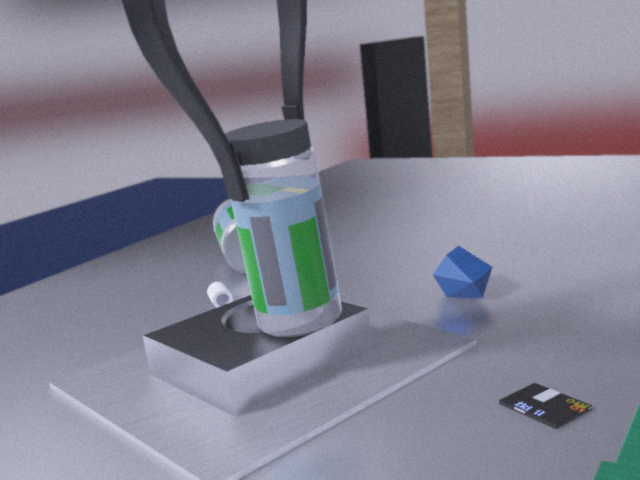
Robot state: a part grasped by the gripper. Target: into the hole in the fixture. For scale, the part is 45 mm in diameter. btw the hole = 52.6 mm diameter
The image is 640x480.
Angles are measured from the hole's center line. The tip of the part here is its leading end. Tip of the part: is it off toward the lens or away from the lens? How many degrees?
Away from the lens, 3°
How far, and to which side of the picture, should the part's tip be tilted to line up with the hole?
4° to the left
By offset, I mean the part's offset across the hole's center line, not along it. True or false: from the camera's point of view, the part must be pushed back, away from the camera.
True
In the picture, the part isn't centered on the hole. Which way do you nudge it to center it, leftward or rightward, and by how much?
Leftward, 14 mm
